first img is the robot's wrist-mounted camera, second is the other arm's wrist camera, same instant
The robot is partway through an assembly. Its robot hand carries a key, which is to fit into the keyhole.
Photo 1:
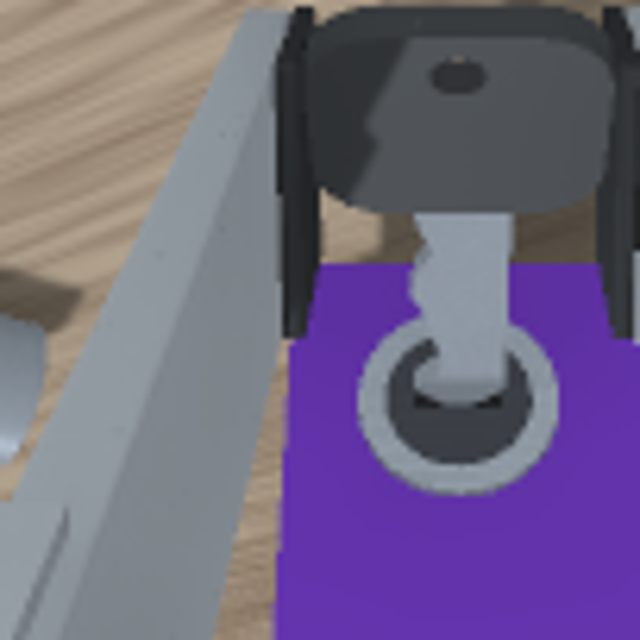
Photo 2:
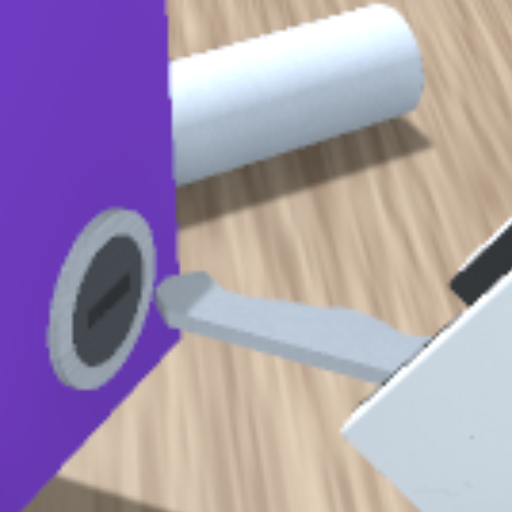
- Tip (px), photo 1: (458, 395)
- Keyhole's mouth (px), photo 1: (458, 397)
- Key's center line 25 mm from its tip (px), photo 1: (458, 250)
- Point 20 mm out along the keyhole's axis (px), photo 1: (458, 290)
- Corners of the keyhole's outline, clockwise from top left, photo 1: (414, 387), (502, 387), (502, 408), (414, 408)
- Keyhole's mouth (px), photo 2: (108, 300)
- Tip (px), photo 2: (161, 290)
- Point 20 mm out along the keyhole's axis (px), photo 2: (280, 347)
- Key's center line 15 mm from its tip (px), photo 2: (292, 326)
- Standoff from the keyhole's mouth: 6 mm
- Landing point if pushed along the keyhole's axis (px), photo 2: (107, 276)
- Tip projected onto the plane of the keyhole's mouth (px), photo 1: (458, 426)
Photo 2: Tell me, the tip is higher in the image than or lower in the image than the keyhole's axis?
Higher
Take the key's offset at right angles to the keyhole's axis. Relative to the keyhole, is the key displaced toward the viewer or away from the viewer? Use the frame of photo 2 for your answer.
Toward the viewer
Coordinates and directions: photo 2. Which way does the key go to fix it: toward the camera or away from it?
Away from the camera, 2 mm.
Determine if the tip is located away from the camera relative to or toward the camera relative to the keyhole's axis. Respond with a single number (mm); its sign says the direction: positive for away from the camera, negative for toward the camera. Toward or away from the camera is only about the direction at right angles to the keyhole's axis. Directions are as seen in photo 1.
-3
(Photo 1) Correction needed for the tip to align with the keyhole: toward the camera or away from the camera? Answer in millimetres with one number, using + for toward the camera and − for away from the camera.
-3
